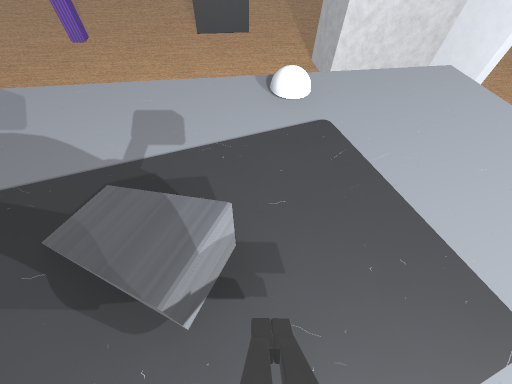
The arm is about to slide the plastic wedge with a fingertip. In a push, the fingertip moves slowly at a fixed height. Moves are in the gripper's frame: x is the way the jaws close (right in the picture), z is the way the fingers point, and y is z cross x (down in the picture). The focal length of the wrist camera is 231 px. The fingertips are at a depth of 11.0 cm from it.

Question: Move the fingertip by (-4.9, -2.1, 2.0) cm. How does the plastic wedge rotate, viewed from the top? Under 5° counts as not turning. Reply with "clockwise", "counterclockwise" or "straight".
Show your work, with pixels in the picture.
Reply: The push goes from (270, 324) to (180, 263).
In the picture, it goes mostly left.
The center of mass is at (153, 244).
The push's line passes through the center of mass.
Pushing left, through the center of mass, slides it with almost no turn.
Answer: straight
